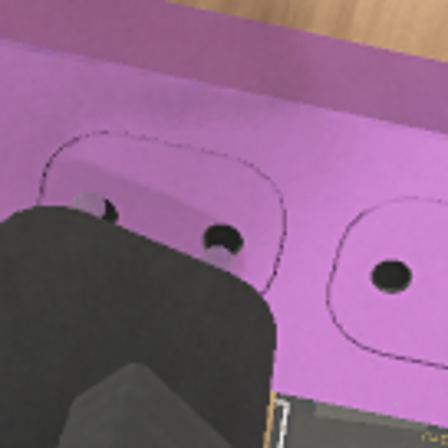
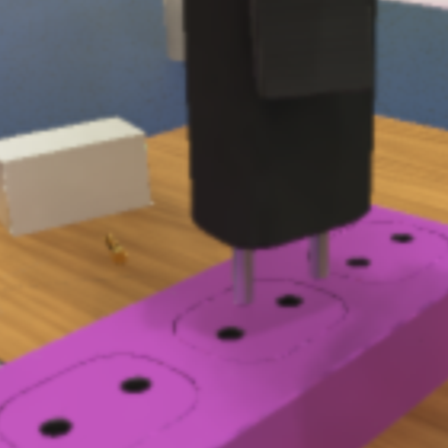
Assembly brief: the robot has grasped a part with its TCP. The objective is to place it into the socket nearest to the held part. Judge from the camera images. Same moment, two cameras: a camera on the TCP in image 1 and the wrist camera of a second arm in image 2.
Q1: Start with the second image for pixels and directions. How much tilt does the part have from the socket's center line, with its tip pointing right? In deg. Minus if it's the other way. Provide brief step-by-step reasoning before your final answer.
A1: Tip at (282, 288)
30 mm back along its center line: (282, 148)
If it were straight, that would be at (278, 147)
The difference has a component of 4.1 px right
At about 5.23 px/mm, that's 4.1 / 5.23 = 0.8 mm
Its rear end leans asin(0.8 / 30) = 2° that way, so its tip points left
=> -2

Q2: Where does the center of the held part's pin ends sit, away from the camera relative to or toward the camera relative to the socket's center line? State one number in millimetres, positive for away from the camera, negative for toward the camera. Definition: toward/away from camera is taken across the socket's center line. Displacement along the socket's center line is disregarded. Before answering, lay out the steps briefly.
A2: The second image: tip at (282, 288), socket at (260, 317)
The first image: tip at (155, 230), socket at (160, 228)
Let g be the gap along the axis, d the offset away from the second image's camera, and s the offset to the right in the second image
s ≈ 4.6 mm
In the second image it looks 5.6 mm out along the axis: 0.88 g + 0.47 d - 0.01 s = 5.6
In the first image it looks -0.5 mm across the axis (right is positive): -0.66 d - 0.75 s = -0.5
Solving: g = 8.8 mm, d = -4.5 mm
=> -4.5

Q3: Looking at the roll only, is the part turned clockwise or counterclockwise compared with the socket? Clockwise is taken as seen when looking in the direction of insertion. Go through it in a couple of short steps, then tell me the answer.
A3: Across its tip, its midline runs from (235, 304) to (326, 273)
Matched to the socket, that would run from (243, 309) to (317, 269)
So it's rolled about 13° clockwise
=> clockwise

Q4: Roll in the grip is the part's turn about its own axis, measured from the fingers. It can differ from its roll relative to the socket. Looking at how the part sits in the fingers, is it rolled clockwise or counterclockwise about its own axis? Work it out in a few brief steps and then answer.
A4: Across its tip, its midline runs from (235, 304) to (326, 273)
Square in the fingers, that would run from (225, 292) to (337, 284)
So it's rolled about 27° counterclockwise
=> counterclockwise

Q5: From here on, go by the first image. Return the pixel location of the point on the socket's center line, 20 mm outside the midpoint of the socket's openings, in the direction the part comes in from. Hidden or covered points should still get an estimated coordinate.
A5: (124, 328)

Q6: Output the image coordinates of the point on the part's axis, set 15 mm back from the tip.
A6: (126, 307)

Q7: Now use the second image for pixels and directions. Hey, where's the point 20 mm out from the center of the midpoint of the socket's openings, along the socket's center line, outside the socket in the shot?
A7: (258, 230)

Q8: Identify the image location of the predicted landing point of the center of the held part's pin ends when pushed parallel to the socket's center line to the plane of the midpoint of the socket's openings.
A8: (282, 326)

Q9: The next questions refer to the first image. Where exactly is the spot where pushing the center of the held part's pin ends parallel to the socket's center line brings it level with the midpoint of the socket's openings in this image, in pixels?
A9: (169, 192)
